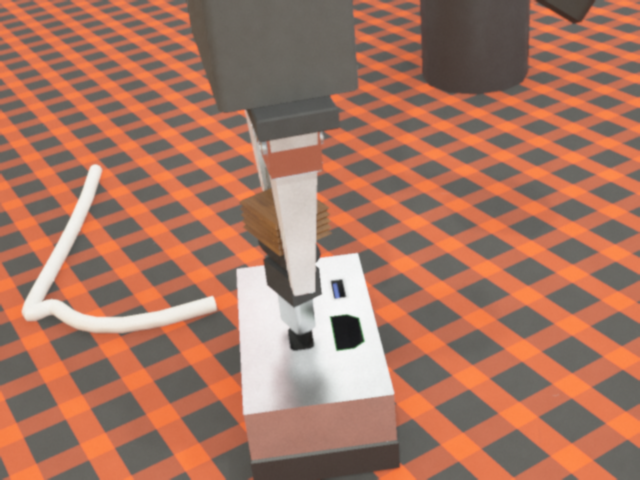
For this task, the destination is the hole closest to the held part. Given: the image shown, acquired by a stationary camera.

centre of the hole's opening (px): x=301, y=337
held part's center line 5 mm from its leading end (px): x=296, y=311
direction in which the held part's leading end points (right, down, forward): [0.09, 0.85, 0.52]
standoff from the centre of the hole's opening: 3.3 mm
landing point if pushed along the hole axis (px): x=299, y=330
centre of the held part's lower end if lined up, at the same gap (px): x=300, y=329

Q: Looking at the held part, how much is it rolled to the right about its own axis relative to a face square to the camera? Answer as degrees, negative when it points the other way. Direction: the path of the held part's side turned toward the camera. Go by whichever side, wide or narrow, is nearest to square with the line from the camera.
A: +28.7

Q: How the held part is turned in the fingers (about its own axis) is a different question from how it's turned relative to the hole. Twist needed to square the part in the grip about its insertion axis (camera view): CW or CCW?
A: CW

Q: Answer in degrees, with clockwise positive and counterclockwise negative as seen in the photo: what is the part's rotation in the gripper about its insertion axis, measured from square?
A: -21.3°

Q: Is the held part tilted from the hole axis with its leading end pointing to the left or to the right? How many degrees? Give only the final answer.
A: 0.0 degrees

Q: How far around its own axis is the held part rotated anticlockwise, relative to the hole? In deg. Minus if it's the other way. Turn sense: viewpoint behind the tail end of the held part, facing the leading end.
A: +28.2

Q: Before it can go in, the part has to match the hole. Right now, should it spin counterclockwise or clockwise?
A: clockwise

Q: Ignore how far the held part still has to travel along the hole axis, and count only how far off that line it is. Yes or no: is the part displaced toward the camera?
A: No
